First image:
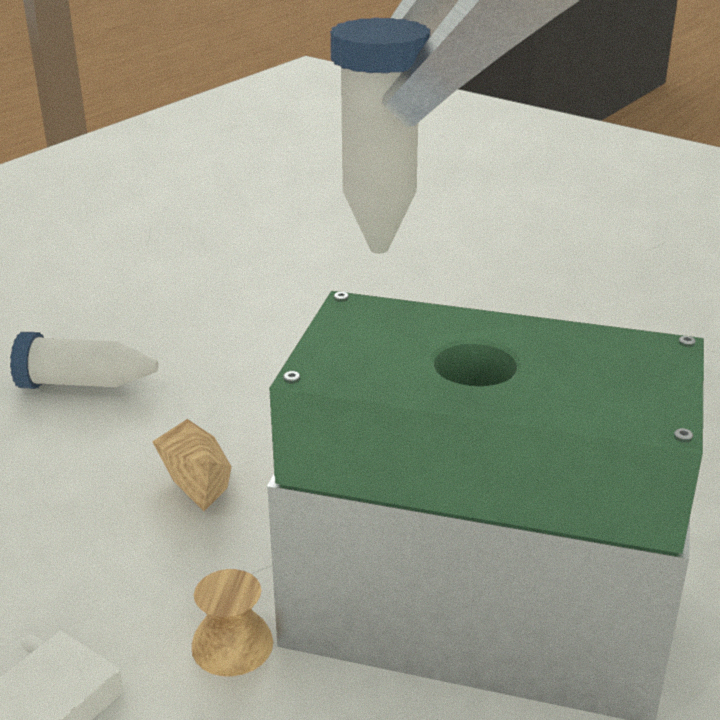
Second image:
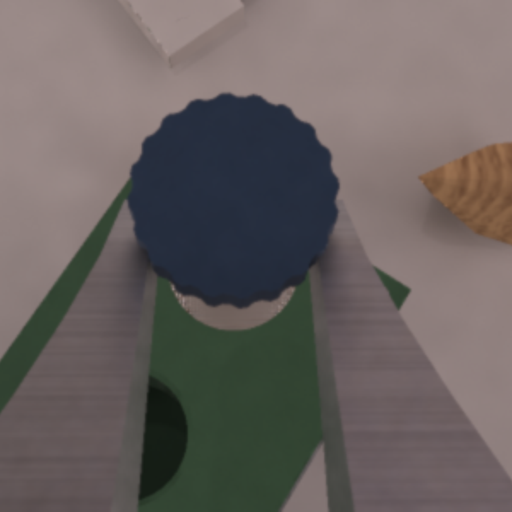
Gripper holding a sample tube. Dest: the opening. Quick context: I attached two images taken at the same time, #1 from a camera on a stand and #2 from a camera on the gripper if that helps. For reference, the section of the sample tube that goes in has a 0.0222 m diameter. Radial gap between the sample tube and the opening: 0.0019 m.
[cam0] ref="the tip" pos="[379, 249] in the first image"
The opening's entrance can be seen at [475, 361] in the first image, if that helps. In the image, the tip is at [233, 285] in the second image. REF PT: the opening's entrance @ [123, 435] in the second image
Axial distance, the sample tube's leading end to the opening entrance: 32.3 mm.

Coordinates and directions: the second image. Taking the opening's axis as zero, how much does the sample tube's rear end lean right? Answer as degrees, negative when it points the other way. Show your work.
Tip at [233, 285]
50 mm back along its center line: [233, 222]
If it were straight, that would be at [233, 222]
The difference has a component of 0.0 px left
At about 6.92 px/mm, that's 0.0 / 6.92 = 0.0 mm
Its rear end leans asin(0.0 / 50) = 0° that way
So: 0

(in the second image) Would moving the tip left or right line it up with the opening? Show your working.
Tip at [233, 285], opening at [123, 435]
Gap along the axis ≈ 32.3 mm
Pushed straight in, it lands at [233, 313]
Its miss has a component of 106.5 px right
Scale that way ≈ 4.83 px/mm
Offset = 106.5 / 4.83 = 22.0 mm
So: Left

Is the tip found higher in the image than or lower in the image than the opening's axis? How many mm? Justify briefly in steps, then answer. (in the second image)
Tip at [233, 285], opening at [123, 435]
Gap along the axis ≈ 32.3 mm
Pushed straight in, it lands at [233, 313]
Its miss has a component of 121.9 px up in the image
Scale that way ≈ 4.92 px/mm
Offset = 121.9 / 4.92 = 24.8 mm
So: 24.8 mm higher

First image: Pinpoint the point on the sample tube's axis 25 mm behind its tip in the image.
[379, 173]

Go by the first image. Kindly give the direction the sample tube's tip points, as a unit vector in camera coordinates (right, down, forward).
[0.00, 0.85, 0.52]

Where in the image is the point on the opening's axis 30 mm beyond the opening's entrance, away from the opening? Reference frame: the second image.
[109, 425]

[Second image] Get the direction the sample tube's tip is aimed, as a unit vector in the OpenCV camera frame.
[-0.03, 0.33, 0.94]

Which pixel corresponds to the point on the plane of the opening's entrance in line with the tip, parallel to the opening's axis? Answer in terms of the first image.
[378, 339]
